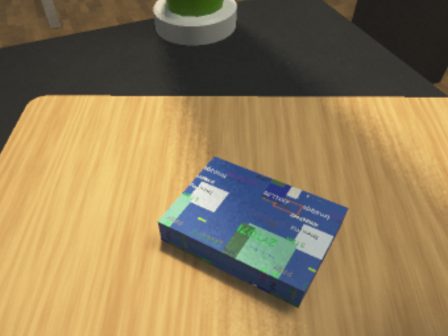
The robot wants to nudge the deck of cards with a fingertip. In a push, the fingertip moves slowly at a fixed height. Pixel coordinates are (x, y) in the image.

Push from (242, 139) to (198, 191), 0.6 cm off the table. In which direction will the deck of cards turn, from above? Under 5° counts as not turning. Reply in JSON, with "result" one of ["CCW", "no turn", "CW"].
{"result": "CCW"}
